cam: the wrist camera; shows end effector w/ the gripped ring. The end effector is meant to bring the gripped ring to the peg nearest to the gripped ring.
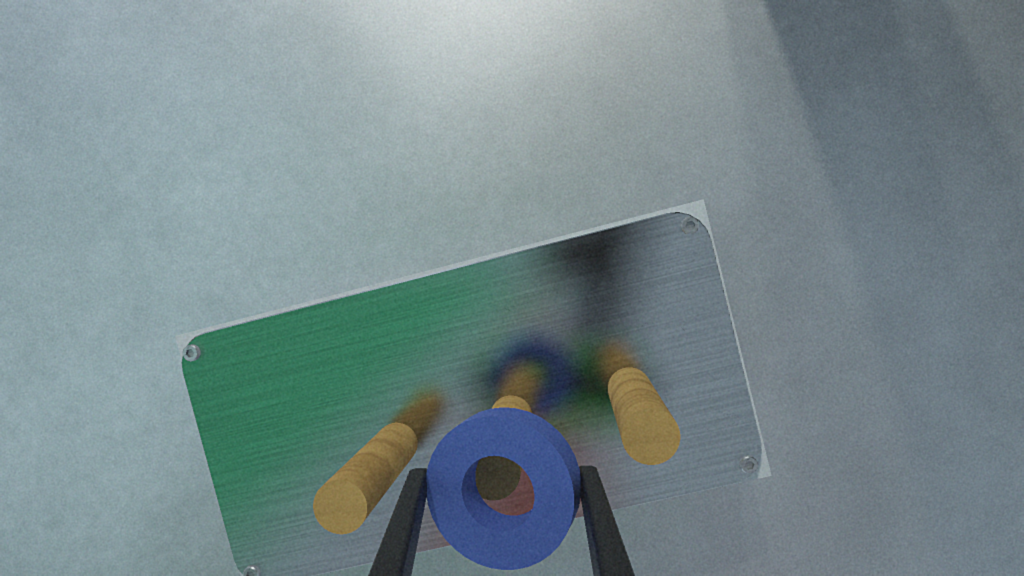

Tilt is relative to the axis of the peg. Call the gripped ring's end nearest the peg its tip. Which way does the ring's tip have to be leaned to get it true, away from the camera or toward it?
Away
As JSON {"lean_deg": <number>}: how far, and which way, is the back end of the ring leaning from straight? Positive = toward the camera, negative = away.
{"lean_deg": -4}
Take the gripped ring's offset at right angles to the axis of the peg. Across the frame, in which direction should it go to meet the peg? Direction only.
left
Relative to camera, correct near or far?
Far
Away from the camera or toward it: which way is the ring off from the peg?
toward
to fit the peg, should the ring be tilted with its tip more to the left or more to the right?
left
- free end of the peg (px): (492, 472)
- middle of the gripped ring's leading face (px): (509, 479)
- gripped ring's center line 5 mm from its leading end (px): (502, 487)
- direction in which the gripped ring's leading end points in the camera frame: [0.28, -0.05, 0.96]
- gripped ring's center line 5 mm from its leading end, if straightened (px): (507, 487)
